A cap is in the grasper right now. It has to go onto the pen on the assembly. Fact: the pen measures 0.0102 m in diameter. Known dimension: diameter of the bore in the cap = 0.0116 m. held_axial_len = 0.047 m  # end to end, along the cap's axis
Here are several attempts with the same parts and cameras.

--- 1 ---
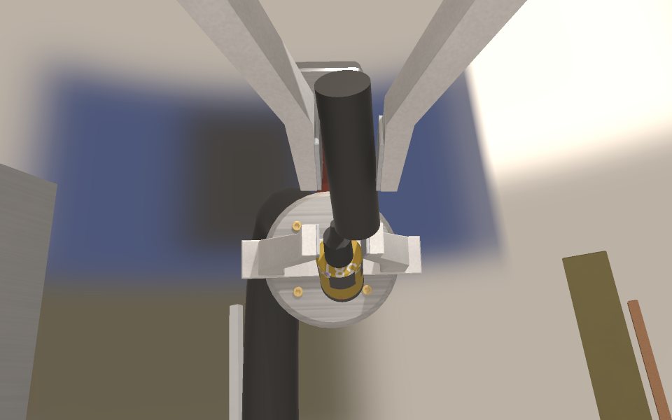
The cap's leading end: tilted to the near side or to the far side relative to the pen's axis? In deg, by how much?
near side, 19 deg
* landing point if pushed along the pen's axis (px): [357, 232]

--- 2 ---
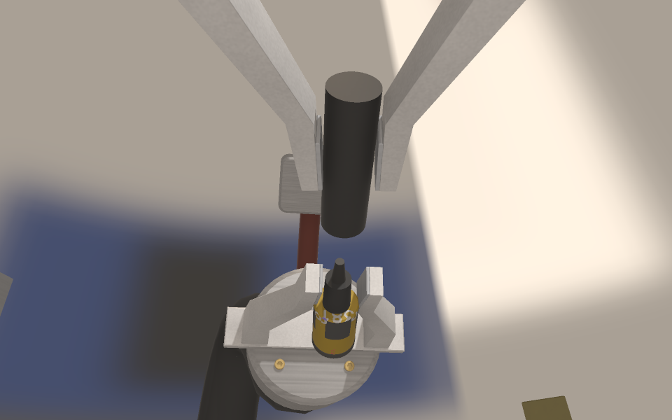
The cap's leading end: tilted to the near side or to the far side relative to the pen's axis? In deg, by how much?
0 deg
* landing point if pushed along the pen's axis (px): [339, 262]

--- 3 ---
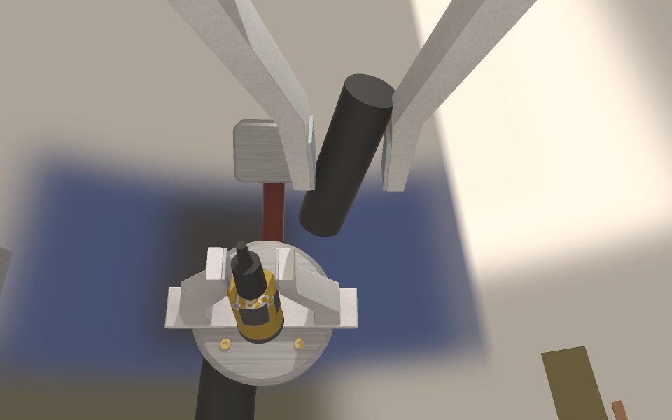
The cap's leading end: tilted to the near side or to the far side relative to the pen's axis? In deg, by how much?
near side, 2 deg
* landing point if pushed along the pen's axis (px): [320, 226]

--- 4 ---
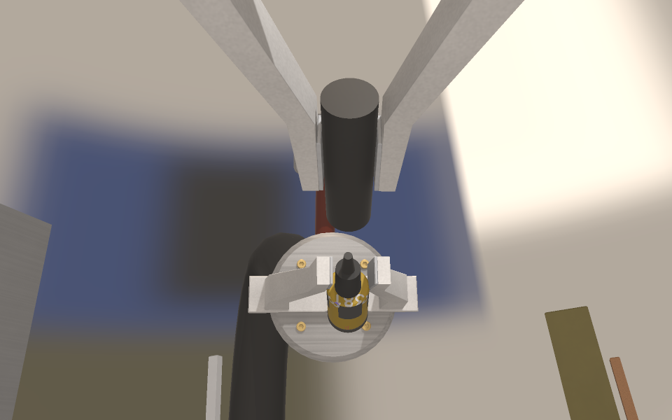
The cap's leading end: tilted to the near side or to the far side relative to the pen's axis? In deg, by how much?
0 deg
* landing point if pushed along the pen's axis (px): [348, 255]

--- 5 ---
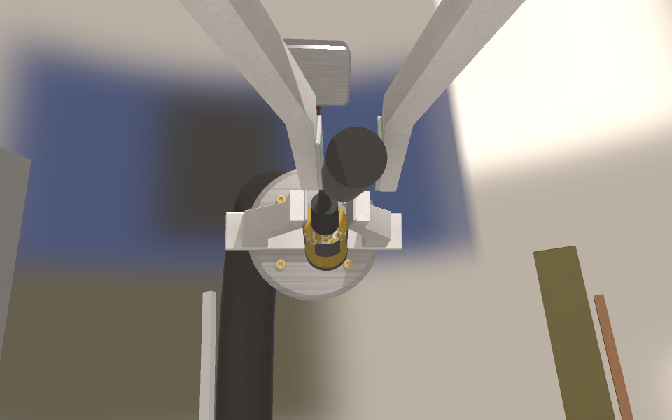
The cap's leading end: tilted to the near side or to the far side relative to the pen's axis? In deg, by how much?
far side, 26 deg
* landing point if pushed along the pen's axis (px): [342, 187]

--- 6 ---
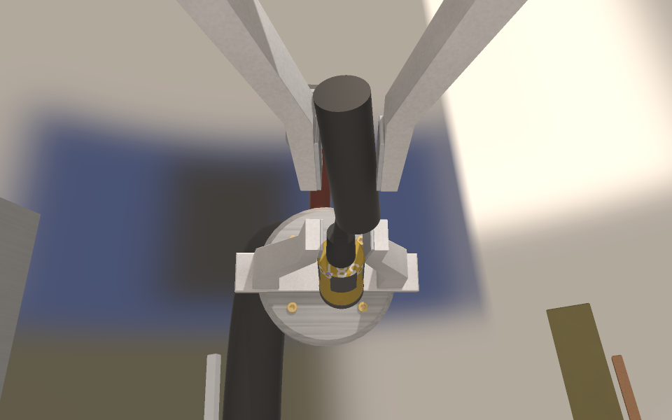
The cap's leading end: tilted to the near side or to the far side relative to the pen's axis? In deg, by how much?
near side, 4 deg
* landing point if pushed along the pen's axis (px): [358, 218]

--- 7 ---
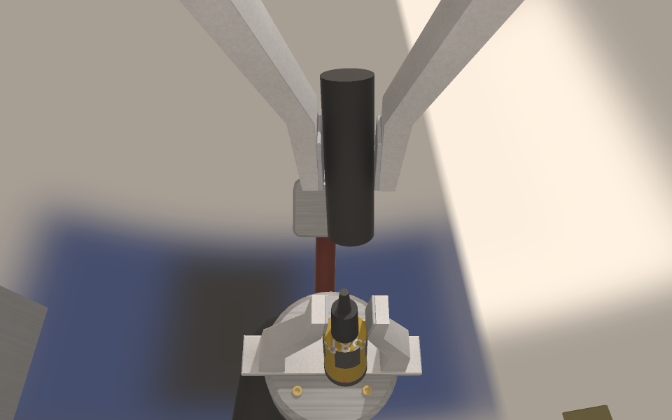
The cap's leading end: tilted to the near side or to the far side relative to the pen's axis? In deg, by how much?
near side, 15 deg
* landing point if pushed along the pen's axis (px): [351, 292]

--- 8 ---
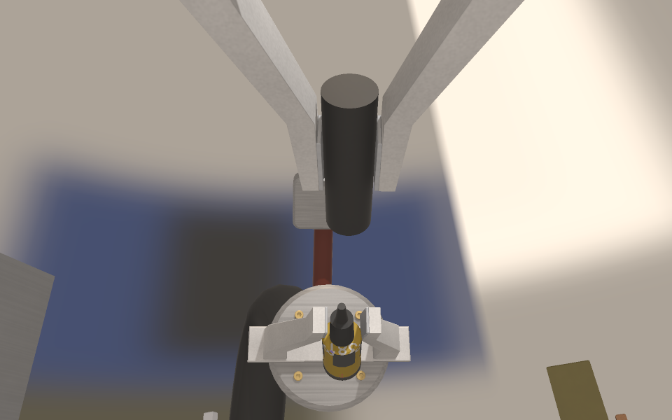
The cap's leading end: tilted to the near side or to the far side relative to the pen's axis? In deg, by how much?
0 deg
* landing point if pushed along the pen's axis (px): [347, 304]
